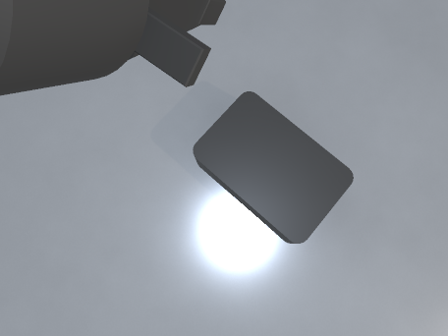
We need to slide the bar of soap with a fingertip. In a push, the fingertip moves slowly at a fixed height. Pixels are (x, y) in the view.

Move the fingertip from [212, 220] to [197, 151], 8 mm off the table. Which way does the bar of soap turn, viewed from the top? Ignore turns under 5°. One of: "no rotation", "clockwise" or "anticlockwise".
clockwise
